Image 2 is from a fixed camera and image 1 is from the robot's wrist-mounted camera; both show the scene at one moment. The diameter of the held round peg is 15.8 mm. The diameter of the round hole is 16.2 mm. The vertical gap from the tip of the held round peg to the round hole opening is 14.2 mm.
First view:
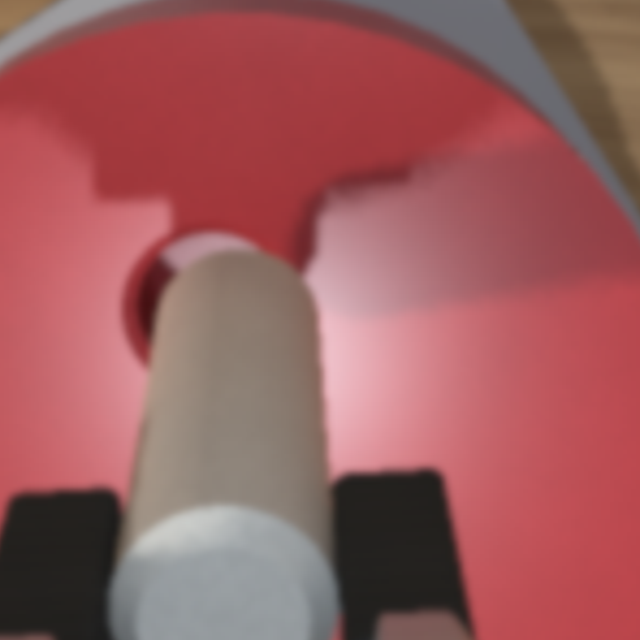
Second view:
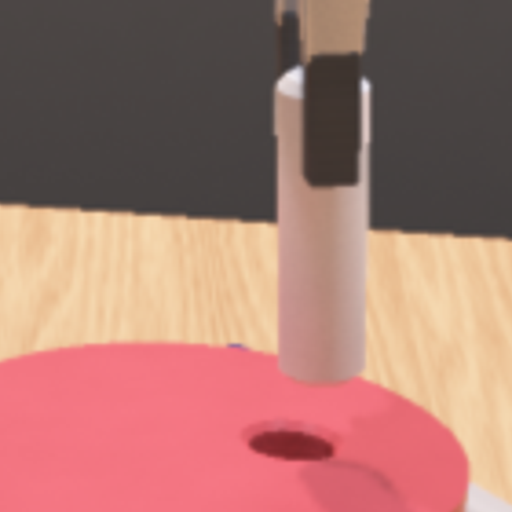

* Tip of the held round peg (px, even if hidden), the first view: [239, 317]
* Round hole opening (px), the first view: [211, 310]
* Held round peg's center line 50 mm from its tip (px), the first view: [225, 582]
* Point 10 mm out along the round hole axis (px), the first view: [207, 339]
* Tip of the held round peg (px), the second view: [321, 375]
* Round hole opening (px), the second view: [292, 440]
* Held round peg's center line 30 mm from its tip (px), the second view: [322, 217]
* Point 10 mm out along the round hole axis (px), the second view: [297, 389]
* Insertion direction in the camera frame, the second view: [-0.09, 0.90, 0.43]
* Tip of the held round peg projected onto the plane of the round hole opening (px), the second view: [314, 448]
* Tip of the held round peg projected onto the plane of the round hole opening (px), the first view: [243, 278]
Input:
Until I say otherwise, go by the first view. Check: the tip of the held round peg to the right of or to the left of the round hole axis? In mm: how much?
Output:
Right, 2.9 mm
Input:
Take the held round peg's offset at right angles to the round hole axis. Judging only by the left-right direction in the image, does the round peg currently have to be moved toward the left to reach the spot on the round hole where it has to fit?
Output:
Yes
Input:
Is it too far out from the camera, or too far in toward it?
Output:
Too far in toward the camera, 4.0 mm.
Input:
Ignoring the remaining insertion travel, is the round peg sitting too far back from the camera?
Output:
No.
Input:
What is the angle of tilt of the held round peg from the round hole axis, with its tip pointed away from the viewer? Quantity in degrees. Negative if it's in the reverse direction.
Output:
-5.1
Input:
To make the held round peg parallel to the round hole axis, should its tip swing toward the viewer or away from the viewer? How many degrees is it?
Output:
Away, 5.1°
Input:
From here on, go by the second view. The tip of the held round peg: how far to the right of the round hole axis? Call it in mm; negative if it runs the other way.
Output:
4.1
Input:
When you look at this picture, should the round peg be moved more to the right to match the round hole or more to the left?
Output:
left
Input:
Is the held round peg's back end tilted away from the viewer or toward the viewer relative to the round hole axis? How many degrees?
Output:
Toward, 1.3°
